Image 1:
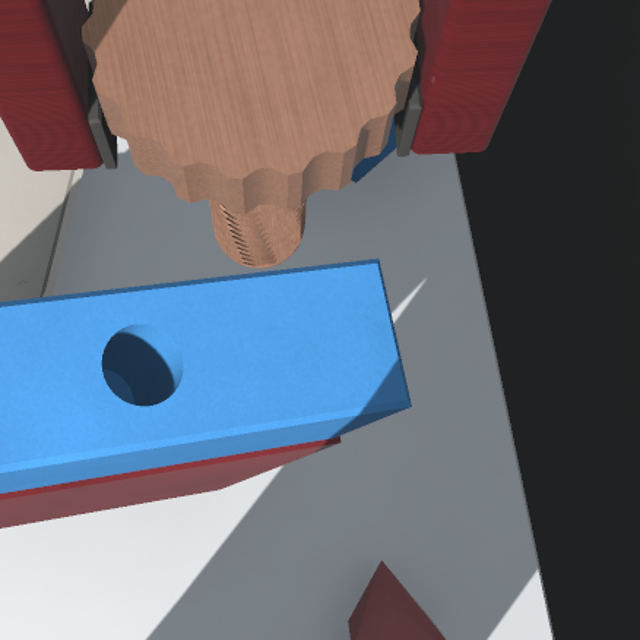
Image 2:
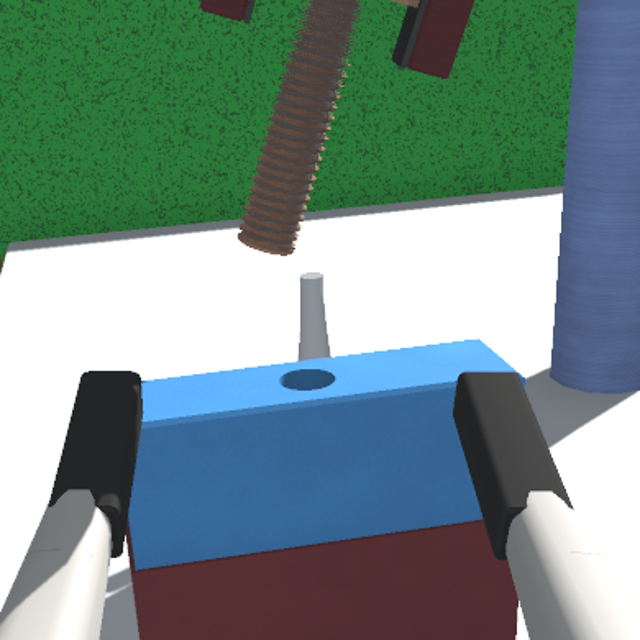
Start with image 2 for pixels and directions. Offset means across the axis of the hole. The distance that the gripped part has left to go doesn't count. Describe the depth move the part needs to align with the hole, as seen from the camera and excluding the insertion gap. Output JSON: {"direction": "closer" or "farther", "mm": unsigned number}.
{"direction": "farther", "mm": 15.7}
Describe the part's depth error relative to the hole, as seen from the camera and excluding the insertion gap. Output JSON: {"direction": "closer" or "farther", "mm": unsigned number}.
{"direction": "closer", "mm": 15.7}
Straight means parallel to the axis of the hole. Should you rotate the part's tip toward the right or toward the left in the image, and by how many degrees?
Toward the right, 19°
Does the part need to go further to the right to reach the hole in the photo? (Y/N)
Y
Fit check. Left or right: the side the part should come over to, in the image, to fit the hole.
Right
